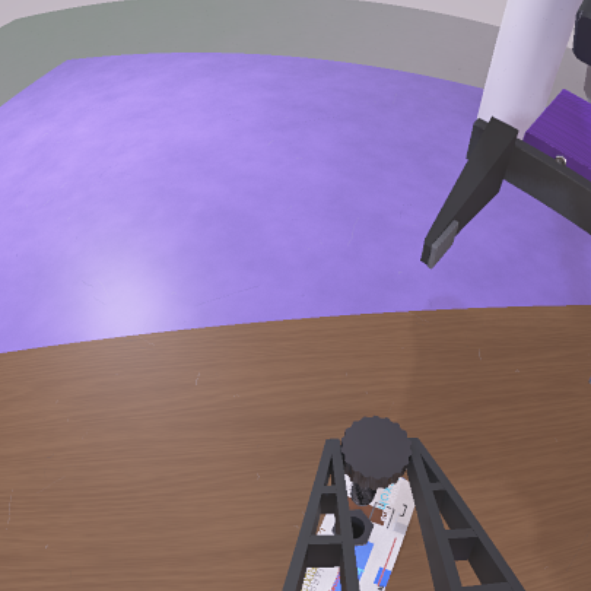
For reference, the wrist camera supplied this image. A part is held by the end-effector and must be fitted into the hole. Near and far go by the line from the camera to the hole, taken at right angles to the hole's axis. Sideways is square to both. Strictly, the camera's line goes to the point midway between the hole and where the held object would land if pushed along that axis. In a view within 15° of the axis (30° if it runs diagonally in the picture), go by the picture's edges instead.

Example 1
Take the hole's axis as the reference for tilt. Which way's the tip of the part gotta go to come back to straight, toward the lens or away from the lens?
Away
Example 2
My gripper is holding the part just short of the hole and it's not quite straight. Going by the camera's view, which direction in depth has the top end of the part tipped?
Away from the camera
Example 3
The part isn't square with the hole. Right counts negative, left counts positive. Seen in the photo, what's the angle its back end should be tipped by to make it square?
-2°
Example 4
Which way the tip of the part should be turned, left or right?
It should be turned to the left.
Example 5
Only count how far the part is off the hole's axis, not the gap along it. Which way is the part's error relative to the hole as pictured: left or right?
Left
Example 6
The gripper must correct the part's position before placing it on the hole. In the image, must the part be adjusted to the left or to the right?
To the right
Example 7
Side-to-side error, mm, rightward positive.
-2 mm
